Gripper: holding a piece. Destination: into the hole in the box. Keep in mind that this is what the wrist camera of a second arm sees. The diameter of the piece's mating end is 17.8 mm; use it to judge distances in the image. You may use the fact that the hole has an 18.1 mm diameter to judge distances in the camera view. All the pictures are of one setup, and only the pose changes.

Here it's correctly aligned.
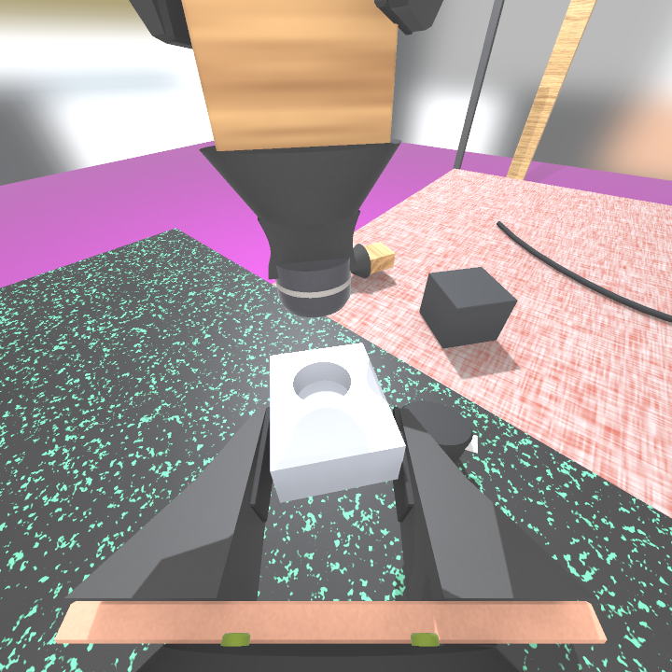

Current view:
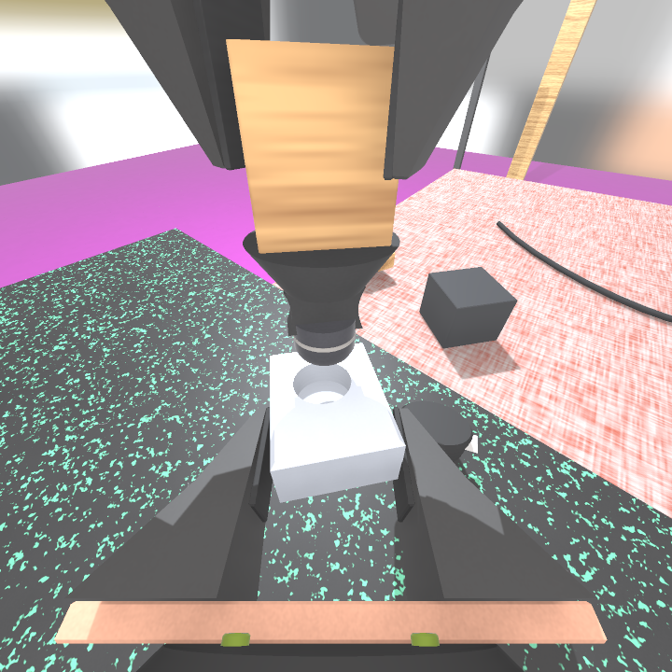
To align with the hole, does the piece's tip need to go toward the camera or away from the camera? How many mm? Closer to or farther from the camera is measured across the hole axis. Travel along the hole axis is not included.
toward, 3 mm
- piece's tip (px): (324, 348)
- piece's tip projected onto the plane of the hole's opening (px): (326, 373)
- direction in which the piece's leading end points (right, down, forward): [0.00, 0.81, 0.59]
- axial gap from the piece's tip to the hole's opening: 10 mm

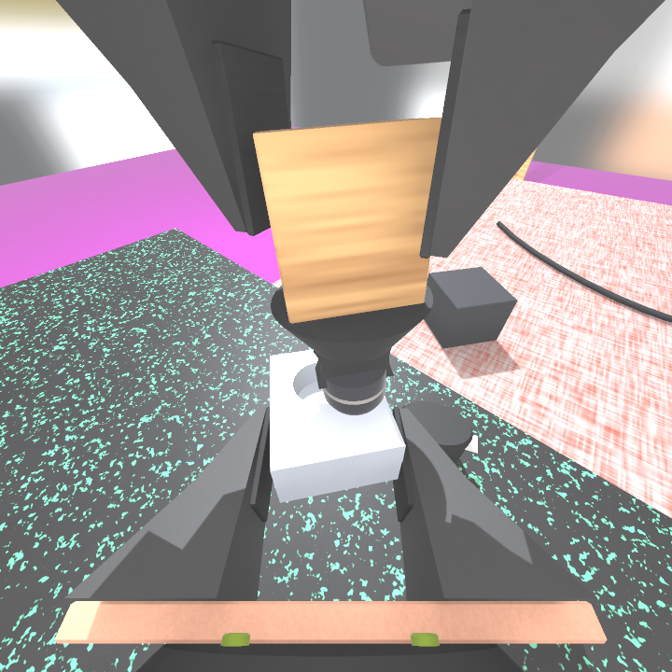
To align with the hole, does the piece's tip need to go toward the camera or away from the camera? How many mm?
away, 6 mm
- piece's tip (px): (354, 393)
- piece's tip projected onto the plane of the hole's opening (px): (354, 394)
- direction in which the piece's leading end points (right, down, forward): [0.07, 0.80, 0.60]
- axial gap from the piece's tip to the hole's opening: 0 mm

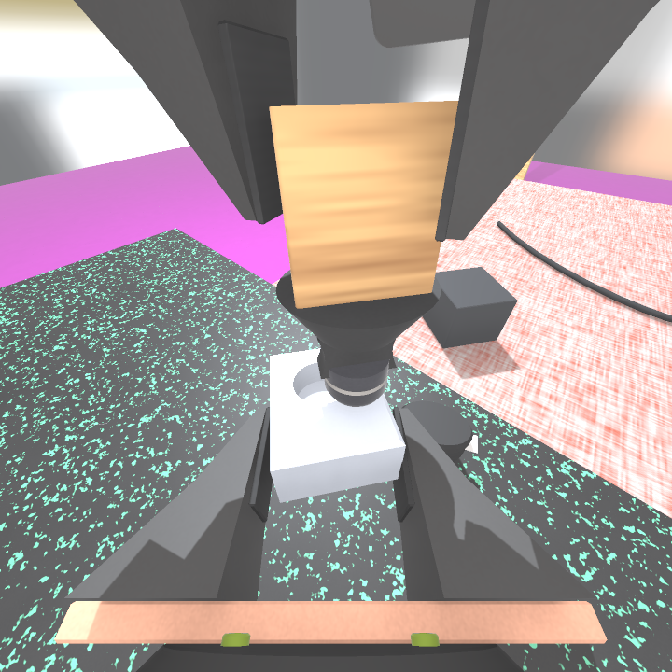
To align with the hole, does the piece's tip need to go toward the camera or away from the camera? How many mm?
away, 5 mm
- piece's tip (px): (355, 385)
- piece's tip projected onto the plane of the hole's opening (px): (355, 392)
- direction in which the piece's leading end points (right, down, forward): [0.03, 0.80, 0.60]
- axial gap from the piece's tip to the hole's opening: 3 mm

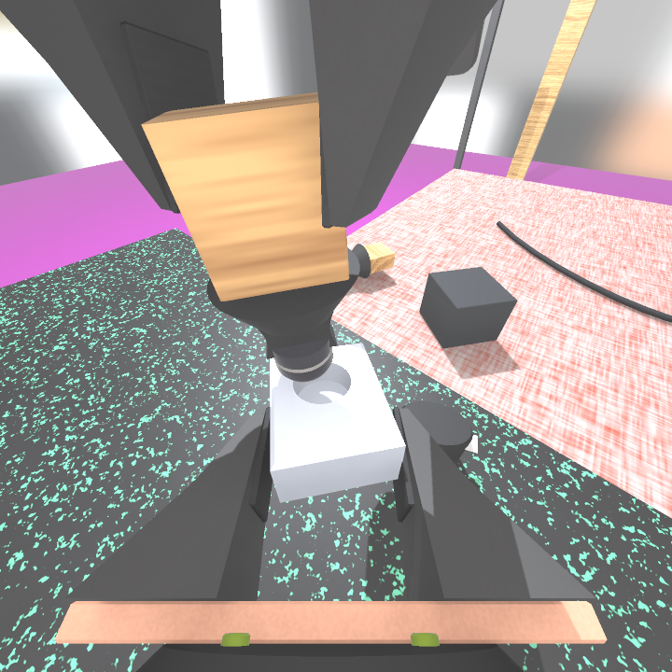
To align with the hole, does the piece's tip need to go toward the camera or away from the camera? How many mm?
toward, 5 mm
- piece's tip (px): (305, 362)
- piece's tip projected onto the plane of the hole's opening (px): (306, 371)
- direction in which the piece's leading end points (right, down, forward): [0.08, 0.72, 0.69]
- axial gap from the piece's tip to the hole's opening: 4 mm

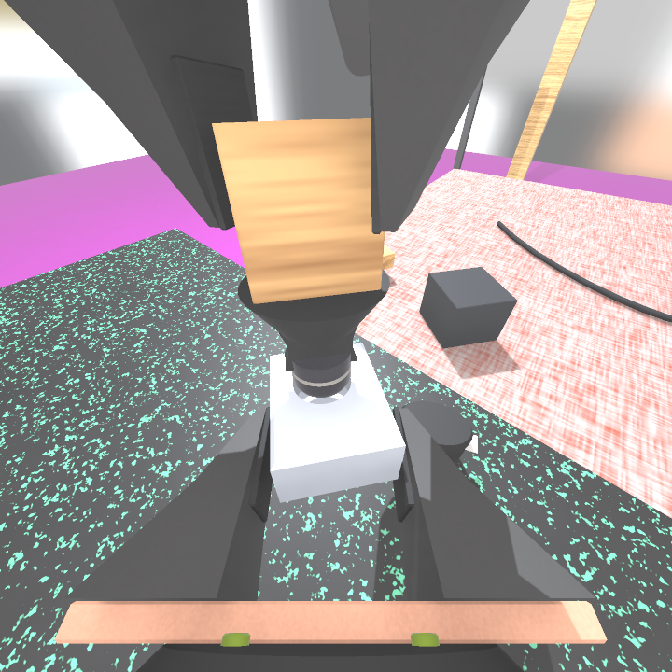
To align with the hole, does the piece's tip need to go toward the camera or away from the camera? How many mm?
0 mm
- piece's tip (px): (322, 378)
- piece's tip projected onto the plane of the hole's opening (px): (322, 381)
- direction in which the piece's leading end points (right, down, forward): [0.03, 0.80, 0.60]
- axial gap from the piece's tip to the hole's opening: 1 mm

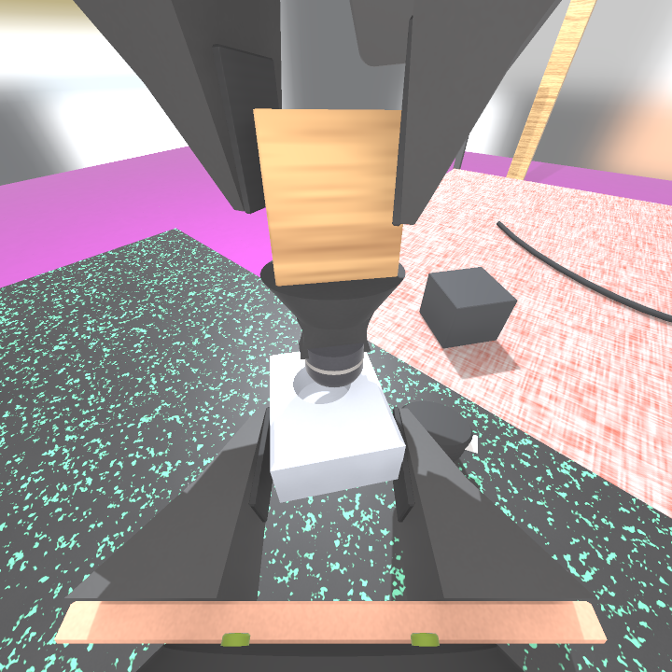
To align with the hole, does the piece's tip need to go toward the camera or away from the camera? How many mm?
toward, 2 mm
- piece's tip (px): (334, 370)
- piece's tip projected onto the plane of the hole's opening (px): (334, 375)
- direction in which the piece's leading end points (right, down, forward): [0.01, 0.84, 0.55]
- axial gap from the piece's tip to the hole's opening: 2 mm

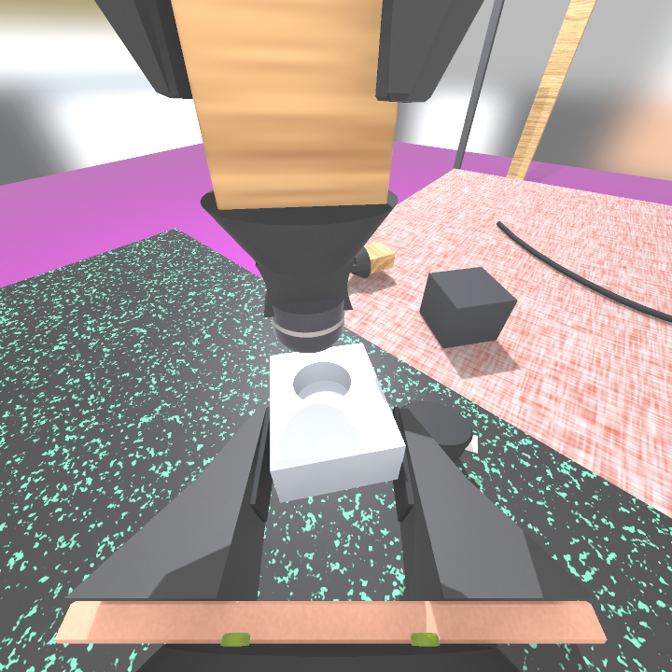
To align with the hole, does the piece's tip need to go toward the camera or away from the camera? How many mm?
away, 3 mm
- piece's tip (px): (309, 333)
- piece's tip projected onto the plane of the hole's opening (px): (315, 389)
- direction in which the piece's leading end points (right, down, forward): [-0.01, 0.78, 0.62]
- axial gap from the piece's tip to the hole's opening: 21 mm
